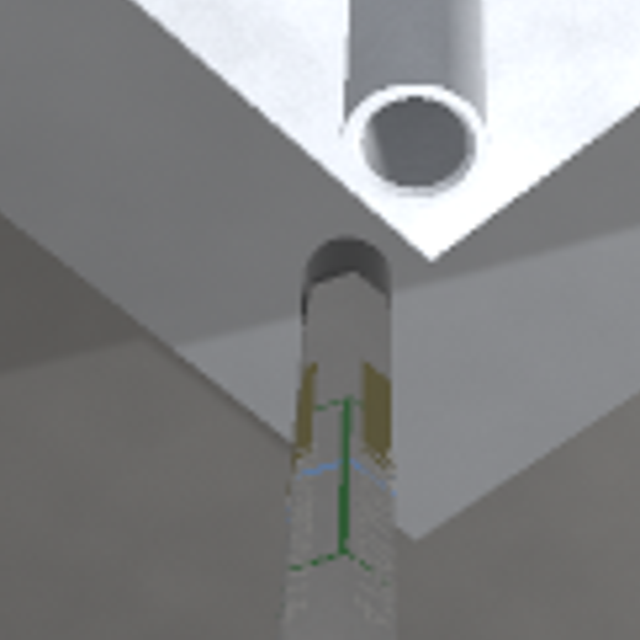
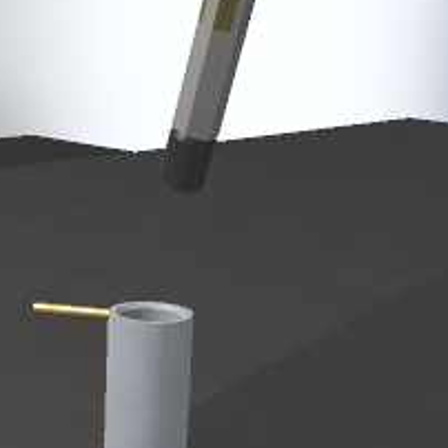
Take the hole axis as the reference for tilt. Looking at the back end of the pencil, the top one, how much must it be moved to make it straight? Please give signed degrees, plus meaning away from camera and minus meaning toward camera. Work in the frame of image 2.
+12°
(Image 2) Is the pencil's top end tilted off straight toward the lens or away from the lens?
Toward the lens, 12 degrees.
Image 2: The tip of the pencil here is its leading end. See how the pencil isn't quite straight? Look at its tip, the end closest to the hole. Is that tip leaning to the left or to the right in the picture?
Left
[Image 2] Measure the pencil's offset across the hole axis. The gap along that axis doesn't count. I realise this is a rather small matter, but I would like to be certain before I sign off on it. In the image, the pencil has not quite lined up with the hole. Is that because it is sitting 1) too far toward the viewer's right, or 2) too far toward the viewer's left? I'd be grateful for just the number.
1
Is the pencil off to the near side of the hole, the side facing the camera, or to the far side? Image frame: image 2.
far
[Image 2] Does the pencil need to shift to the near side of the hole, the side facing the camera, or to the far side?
near
